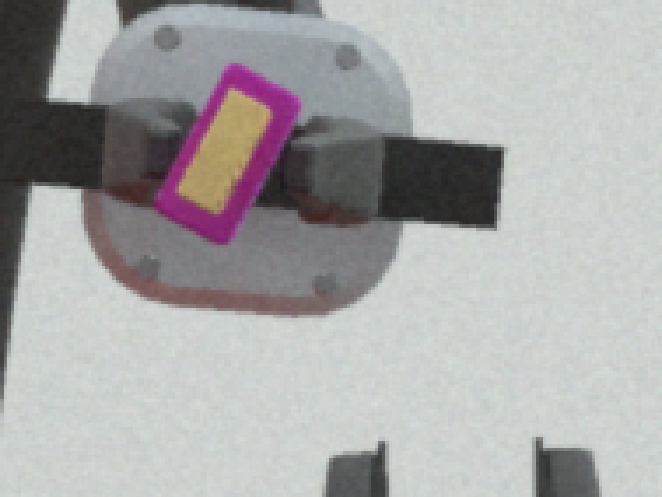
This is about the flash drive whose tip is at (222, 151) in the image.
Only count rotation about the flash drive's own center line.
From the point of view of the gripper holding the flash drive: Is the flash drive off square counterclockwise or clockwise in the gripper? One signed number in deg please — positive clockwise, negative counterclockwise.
-23
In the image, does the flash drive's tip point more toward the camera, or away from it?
toward
